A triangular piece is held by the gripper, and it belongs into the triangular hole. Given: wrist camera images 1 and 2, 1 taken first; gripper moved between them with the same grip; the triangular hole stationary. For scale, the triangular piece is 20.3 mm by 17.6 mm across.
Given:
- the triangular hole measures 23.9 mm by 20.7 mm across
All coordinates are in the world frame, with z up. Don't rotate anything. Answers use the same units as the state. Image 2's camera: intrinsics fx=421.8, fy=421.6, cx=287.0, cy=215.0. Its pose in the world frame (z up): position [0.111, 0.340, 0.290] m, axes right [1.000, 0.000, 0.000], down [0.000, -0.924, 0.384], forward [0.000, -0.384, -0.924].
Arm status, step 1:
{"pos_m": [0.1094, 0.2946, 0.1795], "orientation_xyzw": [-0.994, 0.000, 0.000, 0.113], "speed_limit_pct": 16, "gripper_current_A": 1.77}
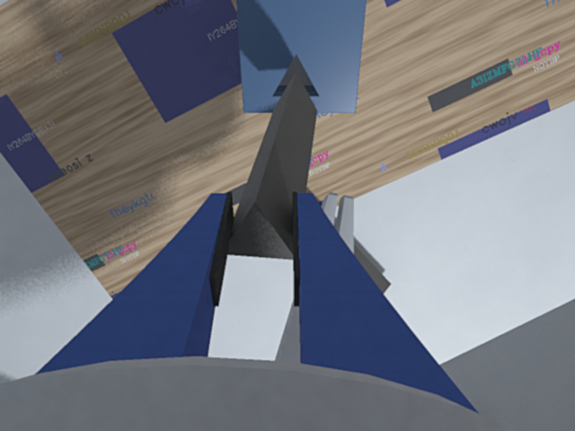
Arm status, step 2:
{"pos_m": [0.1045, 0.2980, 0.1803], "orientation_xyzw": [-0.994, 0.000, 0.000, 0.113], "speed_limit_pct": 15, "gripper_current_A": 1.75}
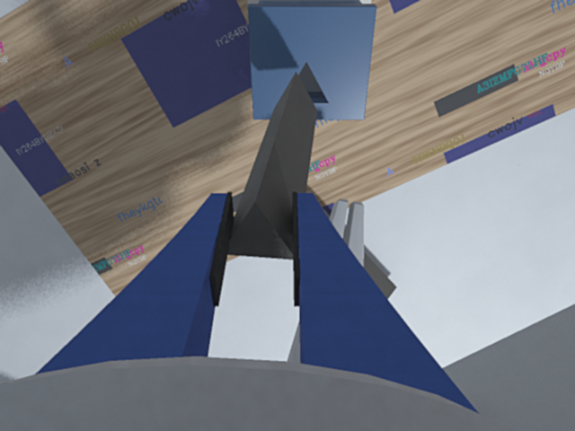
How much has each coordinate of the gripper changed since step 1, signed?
[-0.0049, 0.0034, 0.0008]
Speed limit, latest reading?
15%
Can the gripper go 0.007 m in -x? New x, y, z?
[0.0975, 0.2980, 0.1803]
